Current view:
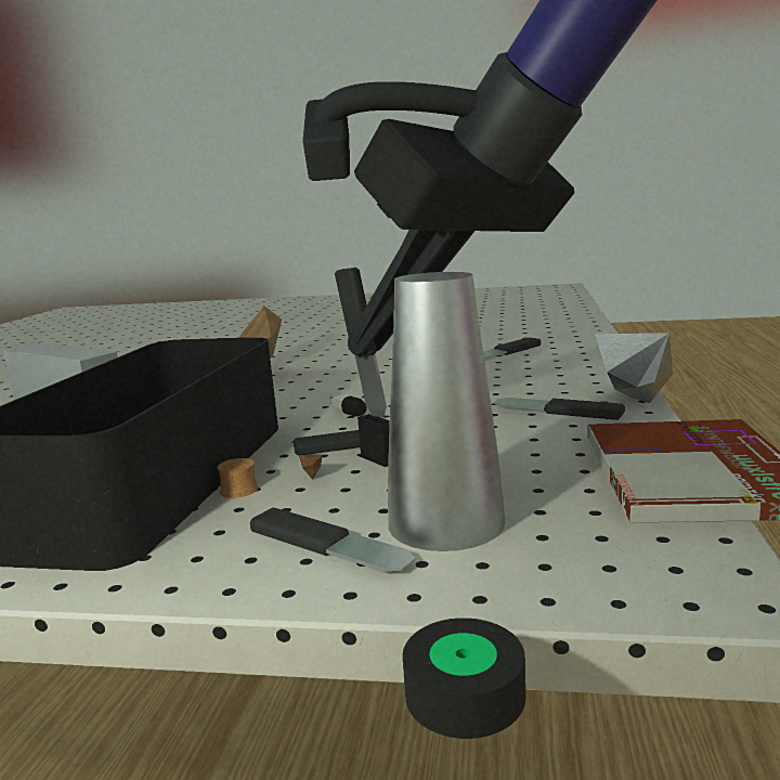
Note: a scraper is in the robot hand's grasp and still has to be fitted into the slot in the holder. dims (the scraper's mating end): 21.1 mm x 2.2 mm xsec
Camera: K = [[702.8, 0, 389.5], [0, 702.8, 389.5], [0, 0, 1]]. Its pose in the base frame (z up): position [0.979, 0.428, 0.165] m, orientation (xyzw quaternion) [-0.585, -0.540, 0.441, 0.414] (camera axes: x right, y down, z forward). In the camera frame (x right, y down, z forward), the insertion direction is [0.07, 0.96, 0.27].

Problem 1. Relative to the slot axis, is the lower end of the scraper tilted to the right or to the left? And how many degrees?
Right, 8°
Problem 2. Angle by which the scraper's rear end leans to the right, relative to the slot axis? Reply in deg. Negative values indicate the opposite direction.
-8
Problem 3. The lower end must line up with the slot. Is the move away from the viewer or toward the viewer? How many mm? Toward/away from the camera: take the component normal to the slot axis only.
Can't tell exactly from this view: somewhere between 10.0 mm toward and 1.0 mm away. I'd look again from closer, or from another side.
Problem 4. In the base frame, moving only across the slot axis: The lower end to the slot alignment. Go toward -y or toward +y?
-y
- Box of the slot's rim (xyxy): [362, 415, 389, 424]
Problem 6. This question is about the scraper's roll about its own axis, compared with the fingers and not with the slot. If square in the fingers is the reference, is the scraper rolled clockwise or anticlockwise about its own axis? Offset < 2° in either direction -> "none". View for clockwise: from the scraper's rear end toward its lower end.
Clockwise
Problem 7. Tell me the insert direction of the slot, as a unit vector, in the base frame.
[0.00, 0.00, -1.00]
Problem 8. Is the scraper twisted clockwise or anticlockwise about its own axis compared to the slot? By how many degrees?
Anticlockwise, 2°
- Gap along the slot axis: 1.5 mm
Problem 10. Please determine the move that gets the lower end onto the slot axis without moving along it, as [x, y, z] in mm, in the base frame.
[2.4, -1.9, 0.0]
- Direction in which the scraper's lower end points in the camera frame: [0.20, 0.95, 0.23]
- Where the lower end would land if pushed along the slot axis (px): (378, 418)
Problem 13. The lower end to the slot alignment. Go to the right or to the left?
Left
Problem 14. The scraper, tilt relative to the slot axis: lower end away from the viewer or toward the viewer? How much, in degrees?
Toward, 2°
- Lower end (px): (378, 416)
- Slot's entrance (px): (375, 419)
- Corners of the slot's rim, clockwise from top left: (362, 417), (368, 415), (389, 422), (383, 424)
